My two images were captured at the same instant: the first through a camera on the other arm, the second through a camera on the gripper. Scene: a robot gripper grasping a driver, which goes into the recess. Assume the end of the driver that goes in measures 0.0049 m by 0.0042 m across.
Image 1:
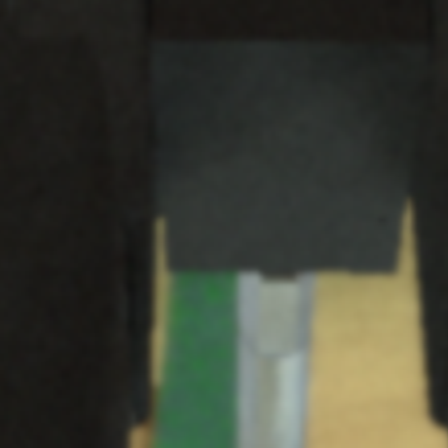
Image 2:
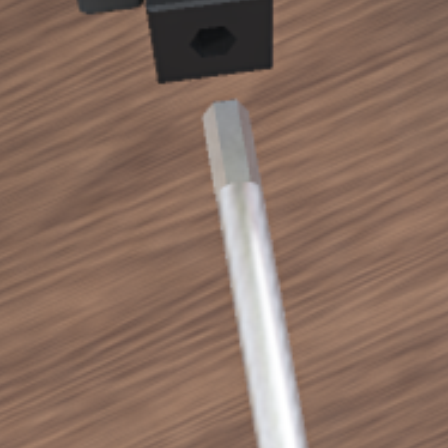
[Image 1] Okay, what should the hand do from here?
It's lined up and straight, so push it straight in.
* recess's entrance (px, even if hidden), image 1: [280, 180]
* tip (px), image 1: [277, 250]
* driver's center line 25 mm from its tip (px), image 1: [272, 419]
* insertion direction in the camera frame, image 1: [0.00, -0.62, -0.78]
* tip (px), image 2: [225, 111]
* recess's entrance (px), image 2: [213, 41]
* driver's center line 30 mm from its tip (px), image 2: [270, 373]
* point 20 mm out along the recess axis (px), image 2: [241, 207]
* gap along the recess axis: 9 mm
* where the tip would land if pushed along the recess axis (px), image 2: [213, 41]
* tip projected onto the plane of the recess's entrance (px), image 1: [280, 180]
